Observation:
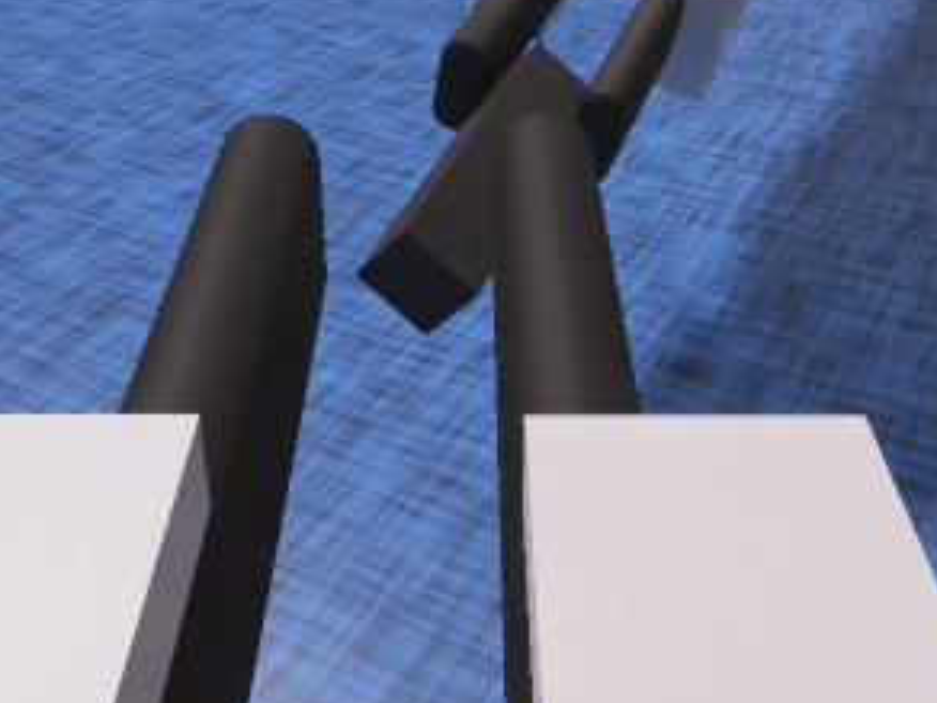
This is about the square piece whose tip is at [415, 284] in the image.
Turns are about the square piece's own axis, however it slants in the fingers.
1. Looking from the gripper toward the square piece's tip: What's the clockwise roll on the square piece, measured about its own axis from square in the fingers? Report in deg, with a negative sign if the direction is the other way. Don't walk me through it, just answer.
-26.8

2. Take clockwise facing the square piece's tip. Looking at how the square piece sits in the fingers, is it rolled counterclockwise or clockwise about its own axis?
clockwise
